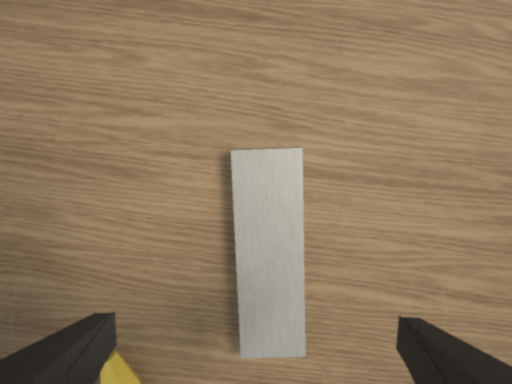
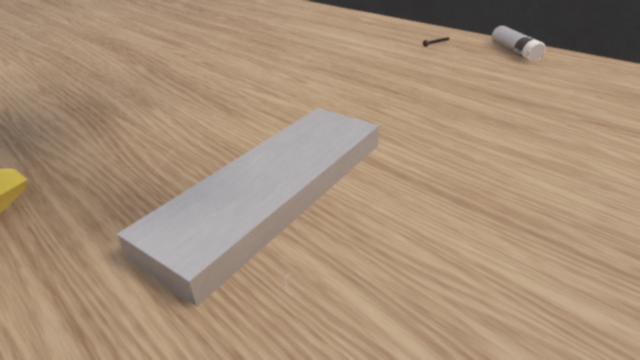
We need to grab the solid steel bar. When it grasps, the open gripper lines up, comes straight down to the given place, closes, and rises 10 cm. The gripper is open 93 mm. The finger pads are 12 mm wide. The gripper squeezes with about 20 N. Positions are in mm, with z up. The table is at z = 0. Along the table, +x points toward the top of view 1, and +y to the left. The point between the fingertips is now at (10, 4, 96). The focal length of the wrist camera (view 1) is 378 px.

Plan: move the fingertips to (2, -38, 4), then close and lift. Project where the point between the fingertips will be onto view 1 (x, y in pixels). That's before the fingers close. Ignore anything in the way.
(331, 256)

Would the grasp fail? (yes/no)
yes
